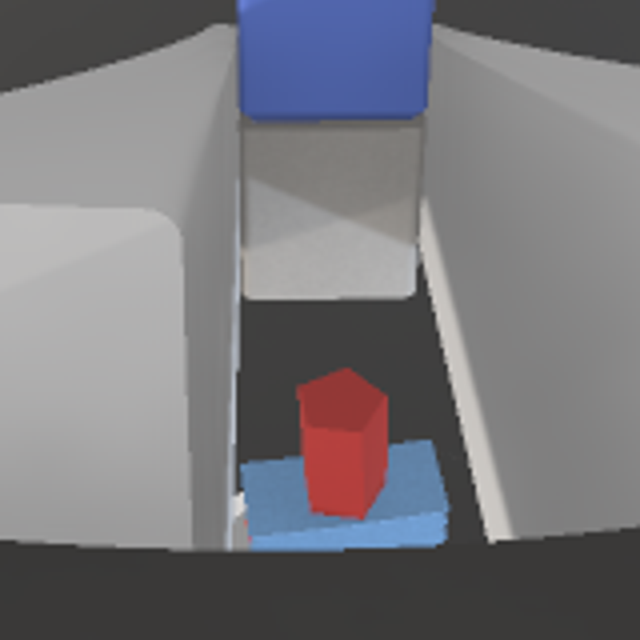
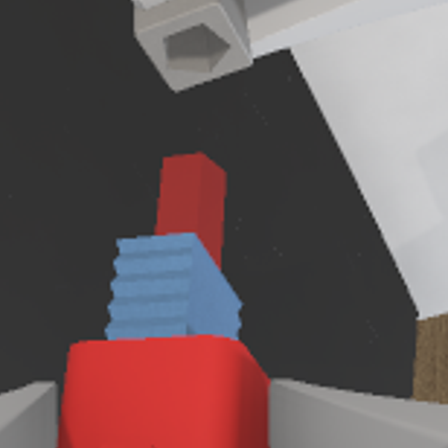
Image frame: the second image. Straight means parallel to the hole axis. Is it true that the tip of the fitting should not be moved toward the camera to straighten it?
Yes

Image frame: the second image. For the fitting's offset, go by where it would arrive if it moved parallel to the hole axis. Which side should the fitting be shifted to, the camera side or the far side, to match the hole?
The camera side, 3 mm.

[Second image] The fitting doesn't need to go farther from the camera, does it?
No, it doesn't.

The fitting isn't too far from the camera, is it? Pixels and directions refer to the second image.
Yes, it is.

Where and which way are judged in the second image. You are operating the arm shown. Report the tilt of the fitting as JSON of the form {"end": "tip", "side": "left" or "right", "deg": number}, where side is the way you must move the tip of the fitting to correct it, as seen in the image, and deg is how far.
{"end": "tip", "side": "left", "deg": 7}

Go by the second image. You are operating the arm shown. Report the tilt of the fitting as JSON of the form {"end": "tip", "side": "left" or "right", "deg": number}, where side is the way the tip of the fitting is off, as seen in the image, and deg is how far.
{"end": "tip", "side": "right", "deg": 7}

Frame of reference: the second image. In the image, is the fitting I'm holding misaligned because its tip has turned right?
Yes

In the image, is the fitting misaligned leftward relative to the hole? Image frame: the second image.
Yes

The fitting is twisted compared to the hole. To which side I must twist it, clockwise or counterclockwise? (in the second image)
Counterclockwise

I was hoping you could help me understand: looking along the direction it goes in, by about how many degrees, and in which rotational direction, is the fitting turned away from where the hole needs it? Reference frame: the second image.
6° clockwise
